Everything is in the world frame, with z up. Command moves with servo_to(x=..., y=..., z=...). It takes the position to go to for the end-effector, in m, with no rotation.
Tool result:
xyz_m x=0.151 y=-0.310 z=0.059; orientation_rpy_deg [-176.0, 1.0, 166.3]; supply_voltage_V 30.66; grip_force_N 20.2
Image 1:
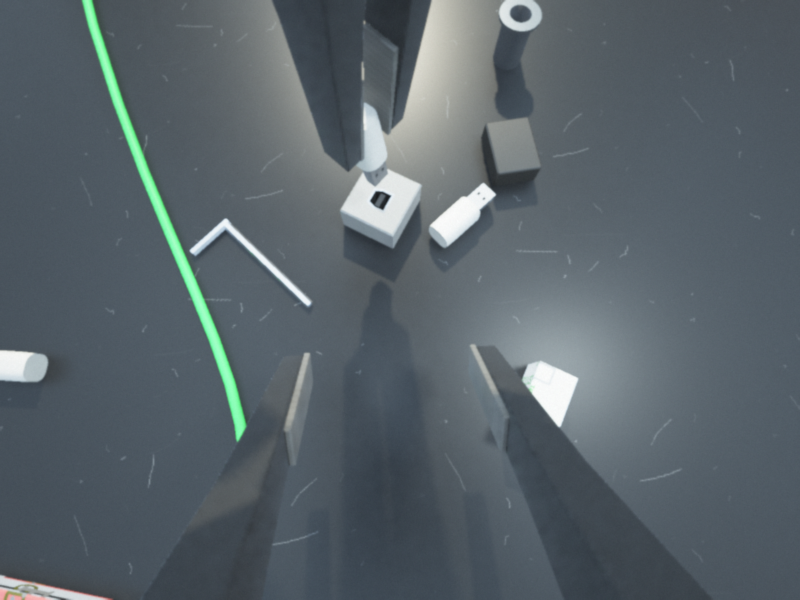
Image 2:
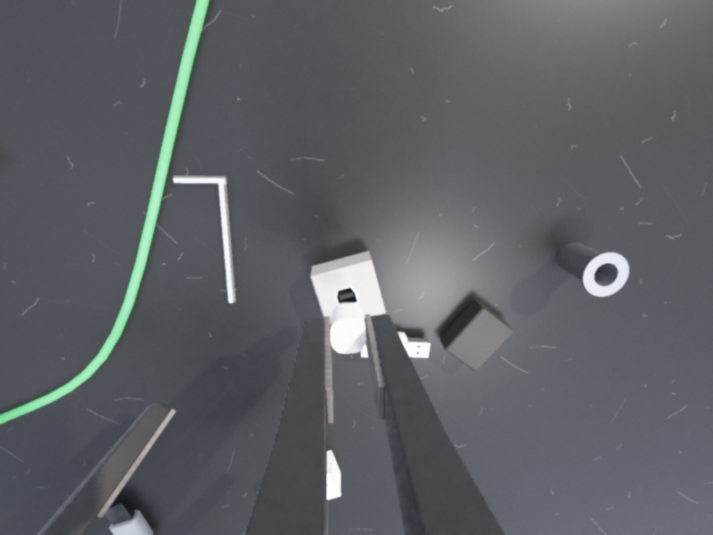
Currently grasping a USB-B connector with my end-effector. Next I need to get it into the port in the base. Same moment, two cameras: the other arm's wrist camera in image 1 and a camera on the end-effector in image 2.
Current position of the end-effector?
x=0.151 y=-0.310 z=0.059
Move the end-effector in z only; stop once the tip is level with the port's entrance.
servo_to(x=0.151, y=-0.310, z=0.040)
